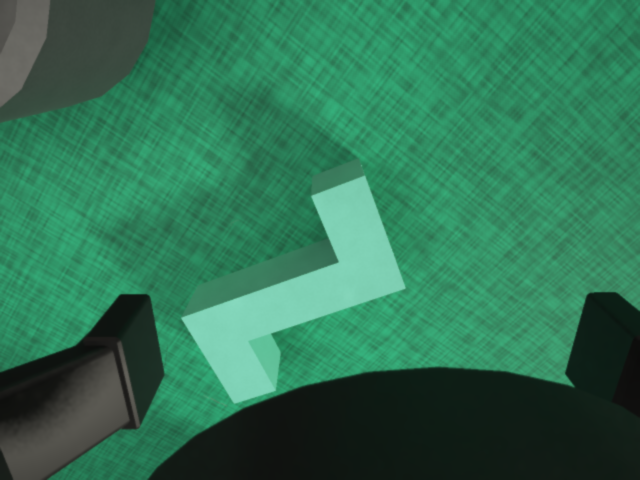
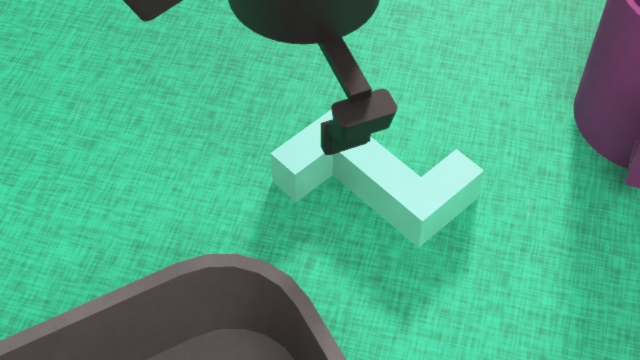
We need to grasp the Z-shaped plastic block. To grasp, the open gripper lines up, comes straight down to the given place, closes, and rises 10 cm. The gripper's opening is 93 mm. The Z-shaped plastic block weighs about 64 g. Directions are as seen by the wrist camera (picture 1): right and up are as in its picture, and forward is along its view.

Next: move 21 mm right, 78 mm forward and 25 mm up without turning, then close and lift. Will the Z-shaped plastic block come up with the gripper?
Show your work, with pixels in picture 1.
Open fingertips: [282, 231] and [514, 230]
Their height above the table: 8 mm
Way in: clear.
The fingers overlap it by 18 mm from their tips.
Width at the pads: 22 mm
Once gripped, the pads press on it about 5° from head-on.
Weight: about 64 g
Center of mass: [293, 286], 34 mm horizontally from the middle of where it's gripped
The pads can hold that.
Answer: Yes
